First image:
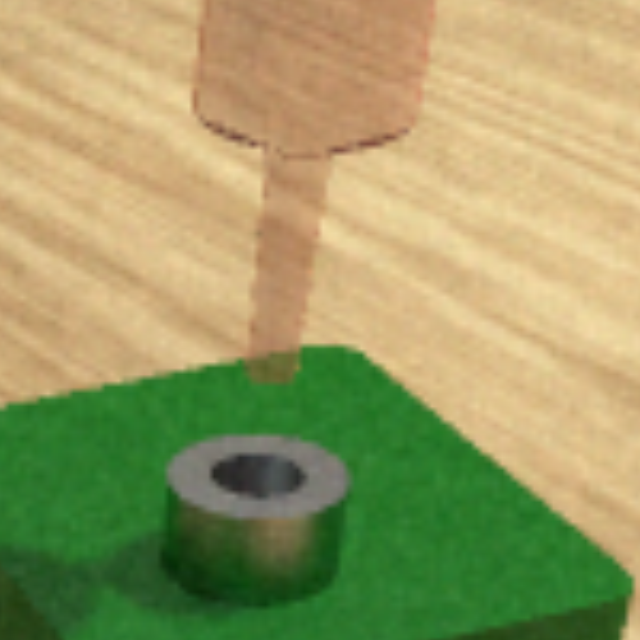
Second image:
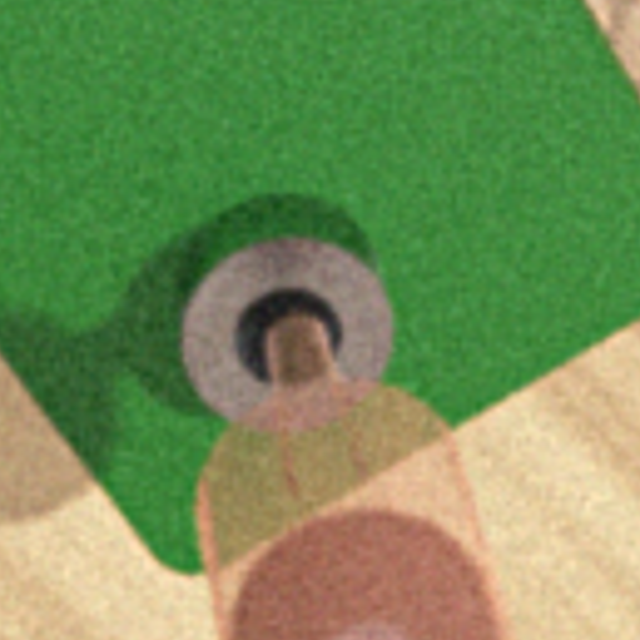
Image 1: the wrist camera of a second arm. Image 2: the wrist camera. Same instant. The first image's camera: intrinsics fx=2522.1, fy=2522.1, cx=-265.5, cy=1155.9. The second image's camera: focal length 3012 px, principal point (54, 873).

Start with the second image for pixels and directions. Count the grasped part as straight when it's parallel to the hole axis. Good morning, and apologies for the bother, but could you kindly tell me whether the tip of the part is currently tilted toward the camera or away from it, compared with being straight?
Toward
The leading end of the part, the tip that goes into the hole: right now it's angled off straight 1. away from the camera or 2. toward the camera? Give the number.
2
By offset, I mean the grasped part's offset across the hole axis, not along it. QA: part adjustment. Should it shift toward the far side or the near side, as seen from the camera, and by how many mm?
Far side, 3.4 mm
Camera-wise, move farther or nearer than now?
Farther
